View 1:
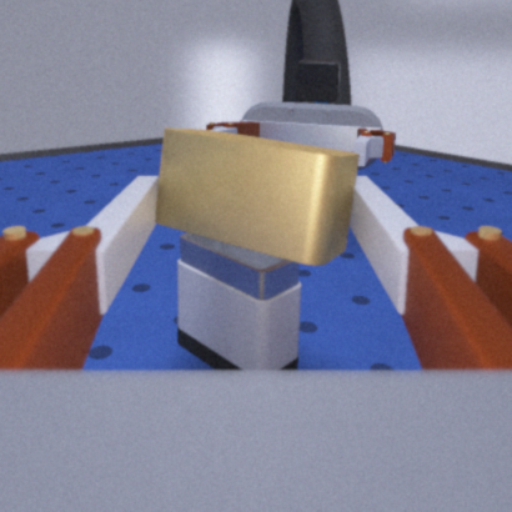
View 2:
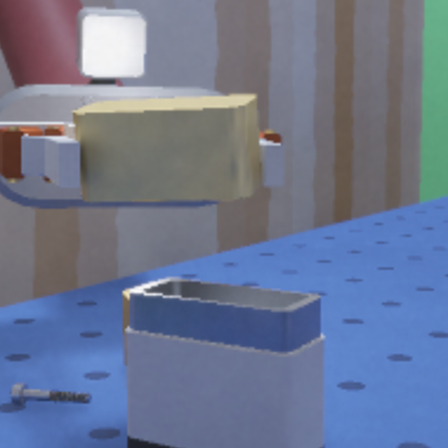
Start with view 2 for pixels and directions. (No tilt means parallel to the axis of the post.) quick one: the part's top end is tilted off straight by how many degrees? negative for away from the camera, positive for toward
+7°
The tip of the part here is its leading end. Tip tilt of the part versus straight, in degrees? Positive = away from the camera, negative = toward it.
+7°
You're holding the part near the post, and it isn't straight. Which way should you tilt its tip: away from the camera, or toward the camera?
toward
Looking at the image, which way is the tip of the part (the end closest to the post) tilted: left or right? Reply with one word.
right
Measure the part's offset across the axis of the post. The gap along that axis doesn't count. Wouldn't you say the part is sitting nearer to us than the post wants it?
No
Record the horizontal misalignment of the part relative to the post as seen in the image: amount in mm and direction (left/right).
16.2 mm left
